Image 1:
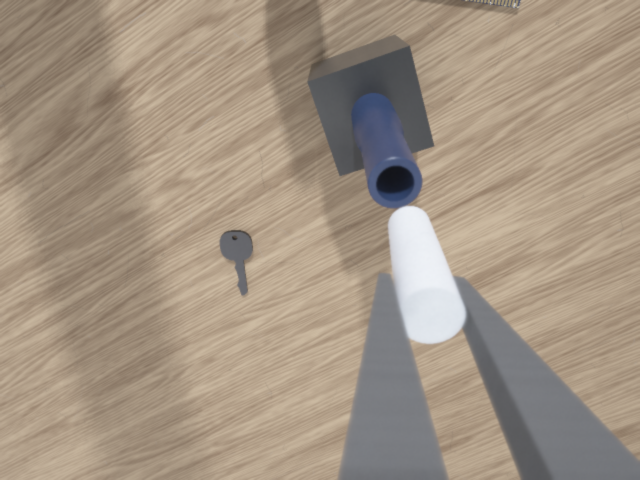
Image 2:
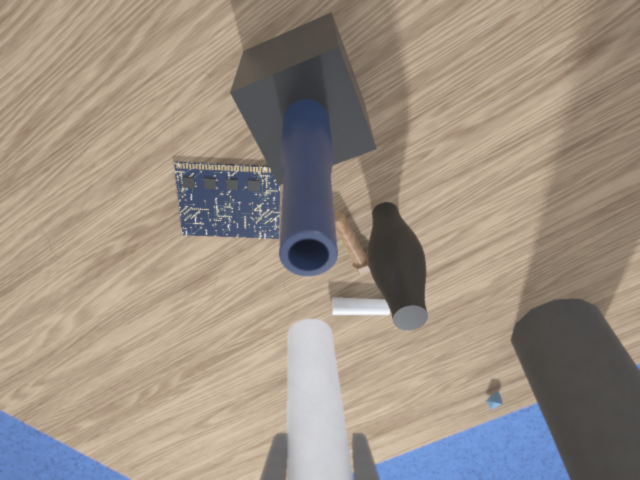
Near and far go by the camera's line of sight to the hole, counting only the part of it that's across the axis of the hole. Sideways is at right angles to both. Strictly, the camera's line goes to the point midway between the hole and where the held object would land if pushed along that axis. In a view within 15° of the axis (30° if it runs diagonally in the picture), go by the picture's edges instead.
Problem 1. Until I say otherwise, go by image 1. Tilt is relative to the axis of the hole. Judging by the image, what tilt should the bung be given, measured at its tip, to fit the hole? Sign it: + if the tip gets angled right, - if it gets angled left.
-2°
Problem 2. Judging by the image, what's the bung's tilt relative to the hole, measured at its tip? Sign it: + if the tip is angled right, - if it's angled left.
2°
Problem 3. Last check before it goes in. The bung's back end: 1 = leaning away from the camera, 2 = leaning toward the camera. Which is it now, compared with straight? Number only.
2
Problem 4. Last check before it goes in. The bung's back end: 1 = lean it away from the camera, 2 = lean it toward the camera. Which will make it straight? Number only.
1
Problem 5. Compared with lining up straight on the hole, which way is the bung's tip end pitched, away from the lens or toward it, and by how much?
Away from the lens, 2°
